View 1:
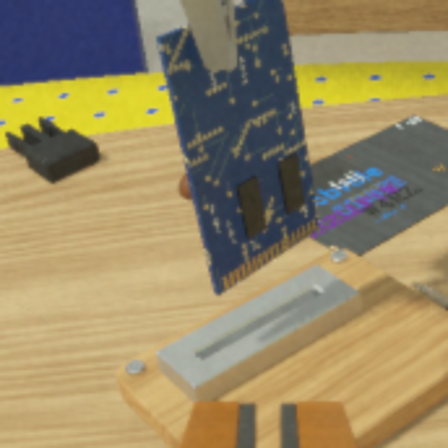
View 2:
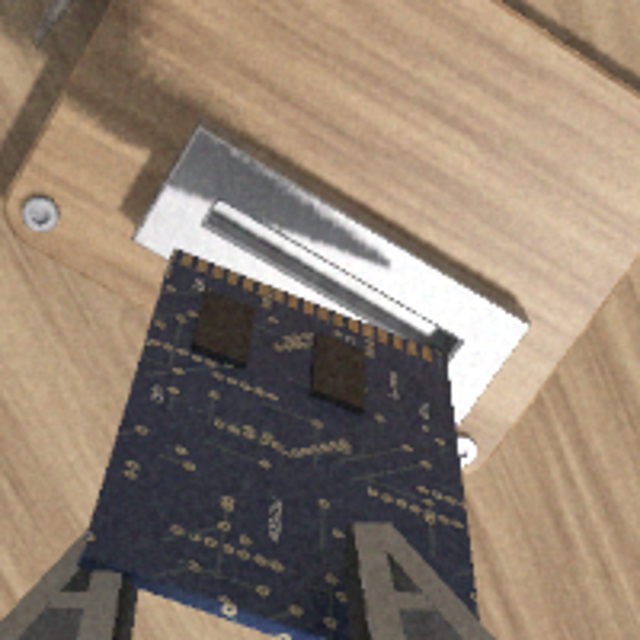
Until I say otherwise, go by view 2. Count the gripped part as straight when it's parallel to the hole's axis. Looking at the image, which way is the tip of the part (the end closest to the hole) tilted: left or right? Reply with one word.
right
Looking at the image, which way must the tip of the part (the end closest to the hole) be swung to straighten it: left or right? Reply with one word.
left
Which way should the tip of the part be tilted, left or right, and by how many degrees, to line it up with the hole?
Left, 5 degrees
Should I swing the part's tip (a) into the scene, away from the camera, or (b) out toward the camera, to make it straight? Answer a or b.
a
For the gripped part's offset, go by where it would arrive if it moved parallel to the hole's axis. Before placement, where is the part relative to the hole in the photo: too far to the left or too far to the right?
It's too far to the left.
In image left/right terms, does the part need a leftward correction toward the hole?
No
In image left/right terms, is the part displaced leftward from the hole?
Yes
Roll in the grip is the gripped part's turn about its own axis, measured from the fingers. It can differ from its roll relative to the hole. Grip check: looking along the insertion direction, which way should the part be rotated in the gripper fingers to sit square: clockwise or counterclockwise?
Counterclockwise
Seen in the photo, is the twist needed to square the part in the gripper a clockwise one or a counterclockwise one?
It's a counterclockwise twist.
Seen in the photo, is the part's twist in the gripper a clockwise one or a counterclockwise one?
It's a clockwise twist.
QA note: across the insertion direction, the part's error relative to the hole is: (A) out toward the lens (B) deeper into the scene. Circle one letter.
A
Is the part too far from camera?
No
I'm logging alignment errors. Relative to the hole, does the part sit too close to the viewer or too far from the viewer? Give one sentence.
It sits too close to the viewer.
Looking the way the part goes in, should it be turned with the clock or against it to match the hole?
With it
